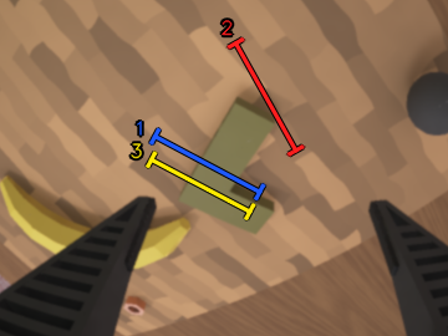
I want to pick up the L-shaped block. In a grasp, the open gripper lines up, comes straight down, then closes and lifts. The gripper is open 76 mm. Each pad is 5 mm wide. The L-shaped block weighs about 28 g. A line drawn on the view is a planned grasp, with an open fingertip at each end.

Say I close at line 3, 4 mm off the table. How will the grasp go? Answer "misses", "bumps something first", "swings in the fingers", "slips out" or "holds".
bumps something first
